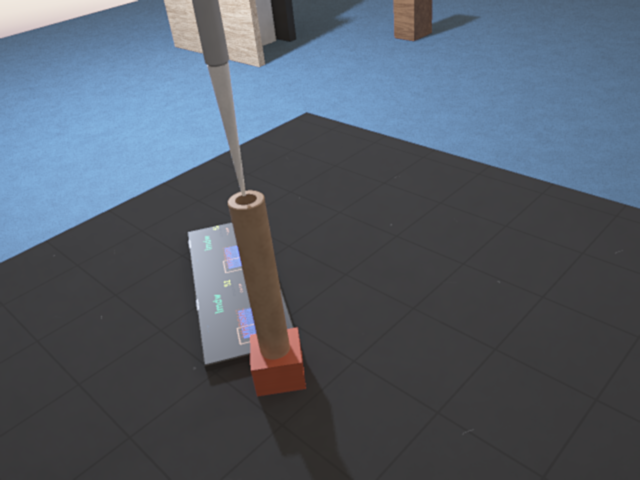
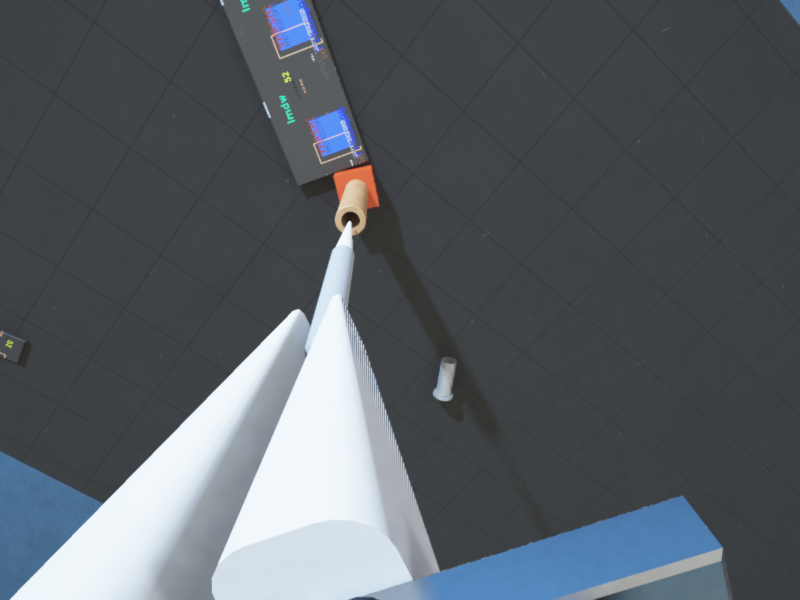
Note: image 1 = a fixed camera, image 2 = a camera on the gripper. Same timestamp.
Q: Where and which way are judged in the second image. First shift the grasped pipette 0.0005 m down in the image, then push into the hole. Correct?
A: Not yet. That move goes the wrong way. Shift the grasped pipette 0.0005 m up in the image. Then slide it straight in.
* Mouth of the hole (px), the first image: [245, 199]
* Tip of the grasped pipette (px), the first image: [243, 194]
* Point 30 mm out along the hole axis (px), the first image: [231, 127]
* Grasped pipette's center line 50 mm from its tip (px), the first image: [218, 66]
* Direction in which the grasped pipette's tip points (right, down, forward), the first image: [0.10, 0.82, 0.57]
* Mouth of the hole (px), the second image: [350, 220]
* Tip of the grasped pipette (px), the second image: [349, 223]
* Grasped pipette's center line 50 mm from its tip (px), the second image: [343, 254]
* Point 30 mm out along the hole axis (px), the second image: [347, 237]
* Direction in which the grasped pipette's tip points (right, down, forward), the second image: [-0.04, -0.37, 0.93]
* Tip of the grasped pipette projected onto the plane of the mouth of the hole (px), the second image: [349, 221]
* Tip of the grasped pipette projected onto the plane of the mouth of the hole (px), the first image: [244, 200]
